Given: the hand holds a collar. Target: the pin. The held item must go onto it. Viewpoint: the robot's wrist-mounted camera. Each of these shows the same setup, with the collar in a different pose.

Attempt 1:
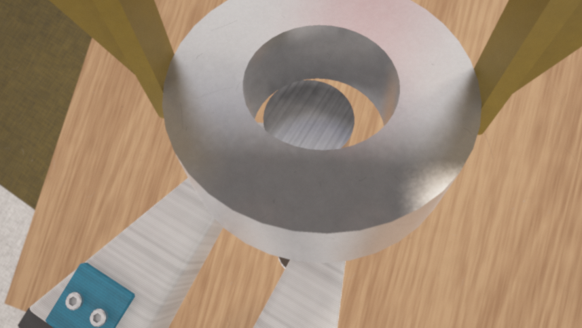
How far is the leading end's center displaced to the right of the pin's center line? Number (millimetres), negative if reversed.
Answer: 2.6
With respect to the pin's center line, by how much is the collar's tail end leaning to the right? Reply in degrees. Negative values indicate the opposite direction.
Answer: -1
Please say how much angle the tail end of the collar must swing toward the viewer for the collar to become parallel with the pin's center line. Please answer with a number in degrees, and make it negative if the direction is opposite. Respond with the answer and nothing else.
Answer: 3
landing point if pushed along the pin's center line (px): x=318, y=135
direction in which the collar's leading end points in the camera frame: [0.00, 0.50, 0.87]

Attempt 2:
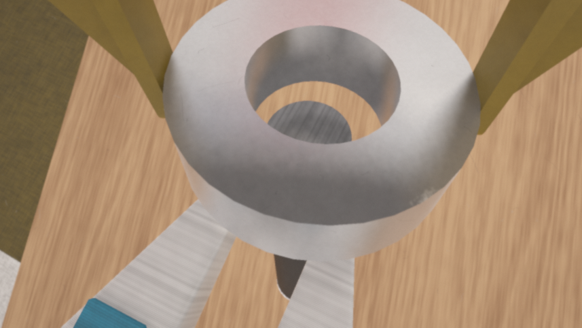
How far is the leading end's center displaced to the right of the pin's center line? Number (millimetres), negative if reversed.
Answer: 2.1
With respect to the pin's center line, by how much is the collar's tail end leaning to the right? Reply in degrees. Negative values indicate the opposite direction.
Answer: 1
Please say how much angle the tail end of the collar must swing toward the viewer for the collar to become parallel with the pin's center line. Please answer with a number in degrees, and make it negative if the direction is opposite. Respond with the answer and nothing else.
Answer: 2
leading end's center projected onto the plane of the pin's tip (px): x=315, y=149
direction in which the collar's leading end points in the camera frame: [-0.04, 0.54, 0.84]
